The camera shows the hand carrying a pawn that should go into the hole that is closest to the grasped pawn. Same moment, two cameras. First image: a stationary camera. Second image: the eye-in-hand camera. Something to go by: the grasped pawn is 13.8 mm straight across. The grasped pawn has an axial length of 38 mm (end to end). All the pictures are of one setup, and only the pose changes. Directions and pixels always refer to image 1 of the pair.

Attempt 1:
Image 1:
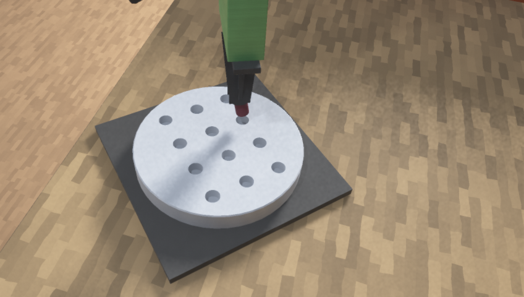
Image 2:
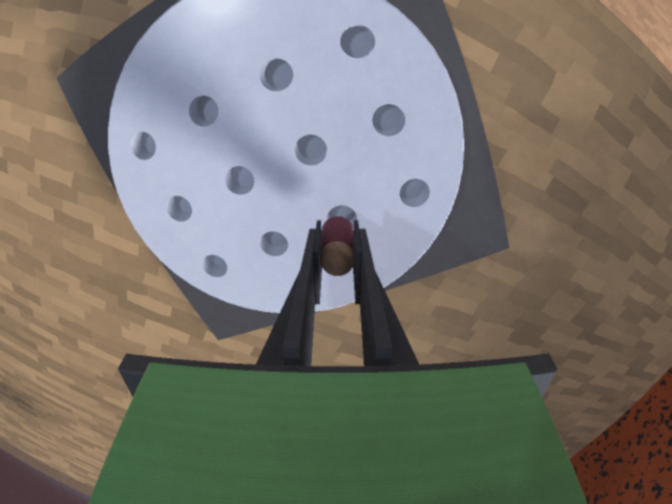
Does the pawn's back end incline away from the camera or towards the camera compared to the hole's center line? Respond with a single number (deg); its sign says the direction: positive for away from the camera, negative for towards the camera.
-1.0
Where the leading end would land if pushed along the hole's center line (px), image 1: (242, 121)

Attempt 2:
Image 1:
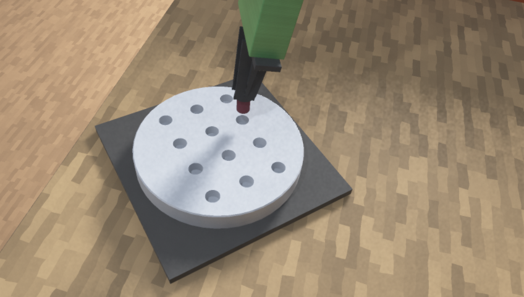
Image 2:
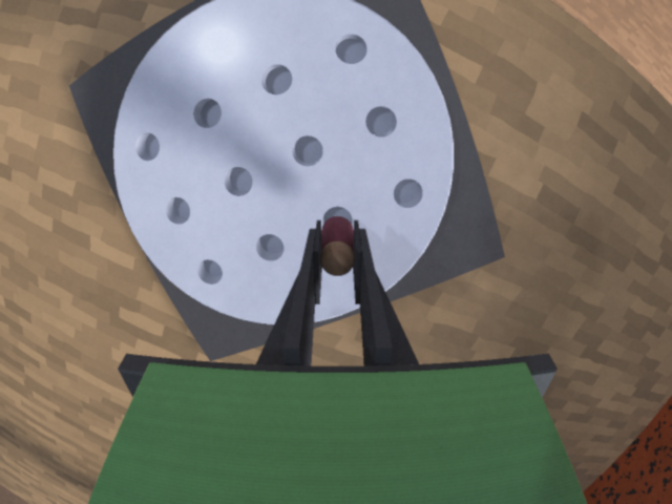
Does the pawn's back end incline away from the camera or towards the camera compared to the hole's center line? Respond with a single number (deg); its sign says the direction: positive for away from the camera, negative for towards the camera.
0.0
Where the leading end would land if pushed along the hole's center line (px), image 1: (242, 119)

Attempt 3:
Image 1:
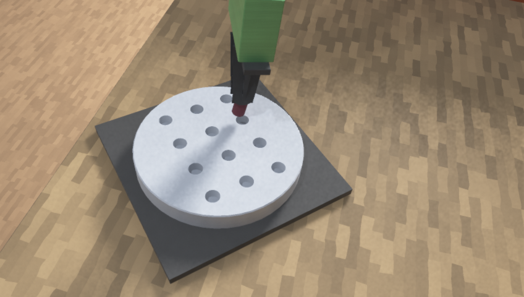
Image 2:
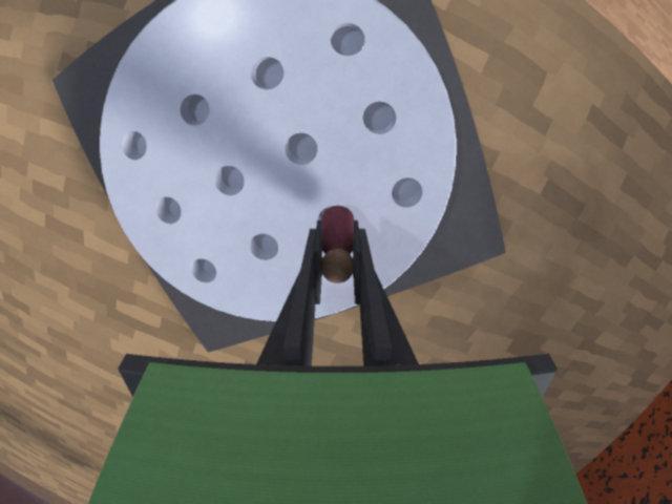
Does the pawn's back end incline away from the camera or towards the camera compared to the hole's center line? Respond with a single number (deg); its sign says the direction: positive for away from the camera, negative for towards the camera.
1.5
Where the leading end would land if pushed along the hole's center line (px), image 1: (237, 118)

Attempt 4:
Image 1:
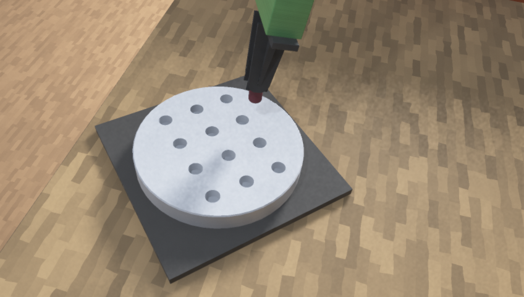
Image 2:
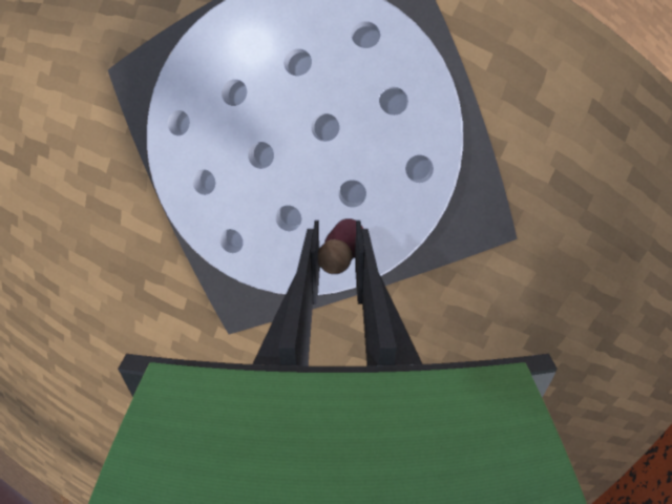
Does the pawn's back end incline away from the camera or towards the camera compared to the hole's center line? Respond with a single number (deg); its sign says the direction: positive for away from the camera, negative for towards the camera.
-6.3
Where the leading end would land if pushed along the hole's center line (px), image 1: (253, 119)
